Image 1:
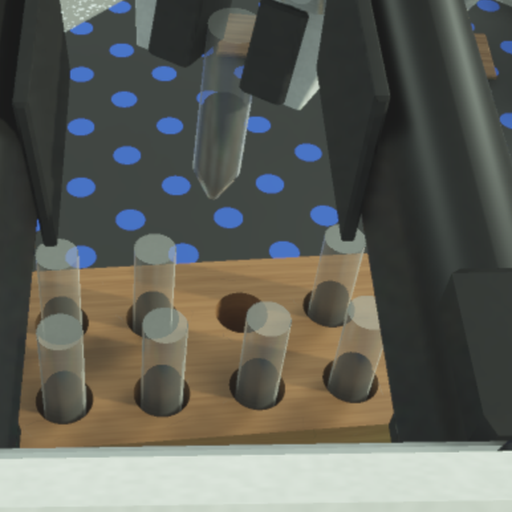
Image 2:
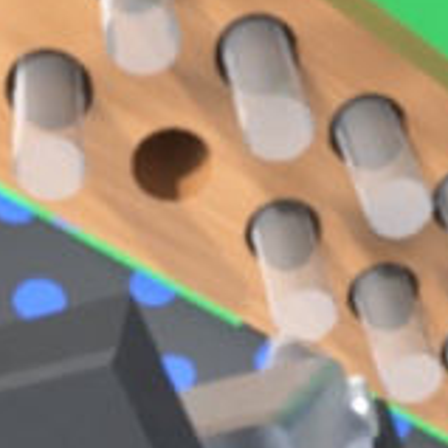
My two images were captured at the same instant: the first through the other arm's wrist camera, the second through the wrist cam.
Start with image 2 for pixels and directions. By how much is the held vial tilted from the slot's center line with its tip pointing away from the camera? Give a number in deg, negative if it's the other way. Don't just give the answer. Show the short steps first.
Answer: If it were straight, the held vial would be seen about 36° from end-on
It's seen about 32° from end-on
Its tail end leans 36 - 32 = 4° toward the camera, so its tip points away from the camera
So: 4

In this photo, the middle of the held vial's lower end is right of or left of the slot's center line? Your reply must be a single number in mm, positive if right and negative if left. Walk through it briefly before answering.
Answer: Tip at (283, 340), slot at (172, 165)
Gap along the axis ≈ 41.4 mm
Pushed straight in, it lands at (245, 179)
Its miss has a component of 69.0 px right
Scale that way ≈ 6.84 px/mm
Offset = 69.0 / 6.84 = 10.1 mm
So: 10.1

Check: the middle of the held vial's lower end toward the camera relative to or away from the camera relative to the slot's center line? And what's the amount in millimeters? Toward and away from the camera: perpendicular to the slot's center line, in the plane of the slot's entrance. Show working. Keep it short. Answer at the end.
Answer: Image 2: tip at (283, 340), slot at (172, 165)
Image 1: tip at (212, 195), slot at (241, 312)
Let g be the gap along the axis, d the offset away from image 2's camera, and s the offset to the right in image 2
s ≈ 10.1 mm
In image 2 it looks 22.8 mm out along the axis: 0.47 g + 0.88 d - 0.05 s = 22.8
In image 1 it looks -8.7 mm across the axis (right is positive): -0.88 d - 0.48 s = -8.7
Solving: g = 41.4 mm, d = 4.4 mm
So: Away, 4.4 mm

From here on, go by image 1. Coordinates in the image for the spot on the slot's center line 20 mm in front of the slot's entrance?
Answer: (250, 252)

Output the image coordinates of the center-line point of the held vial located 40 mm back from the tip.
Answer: (234, 31)

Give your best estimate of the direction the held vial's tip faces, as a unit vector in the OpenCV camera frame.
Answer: [-0.05, 0.63, 0.77]

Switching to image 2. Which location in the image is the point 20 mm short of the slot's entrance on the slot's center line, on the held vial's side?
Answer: (183, 236)

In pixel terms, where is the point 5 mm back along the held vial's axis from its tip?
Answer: (292, 360)

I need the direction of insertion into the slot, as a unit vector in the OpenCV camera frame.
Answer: [-0.16, -0.63, 0.76]

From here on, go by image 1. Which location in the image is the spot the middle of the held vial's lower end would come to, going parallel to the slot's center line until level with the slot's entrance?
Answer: (200, 329)
